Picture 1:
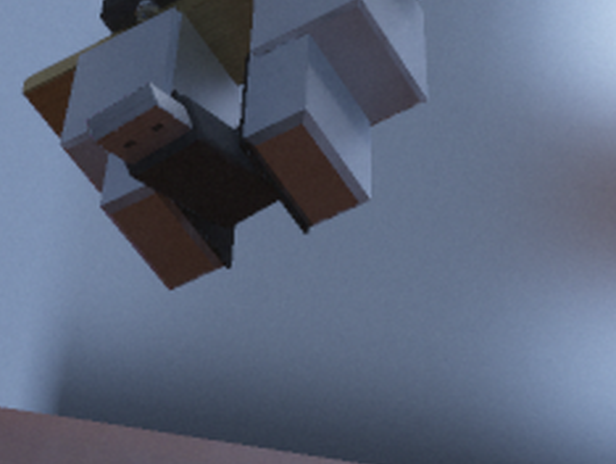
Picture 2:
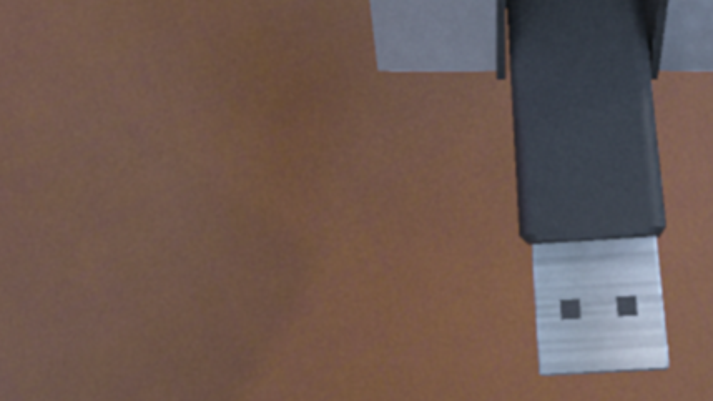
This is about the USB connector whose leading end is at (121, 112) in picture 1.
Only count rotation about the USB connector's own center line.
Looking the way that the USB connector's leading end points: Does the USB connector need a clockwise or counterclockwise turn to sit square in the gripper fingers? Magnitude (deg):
6.5° counterclockwise

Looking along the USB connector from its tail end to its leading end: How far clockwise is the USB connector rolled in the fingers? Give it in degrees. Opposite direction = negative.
6.5
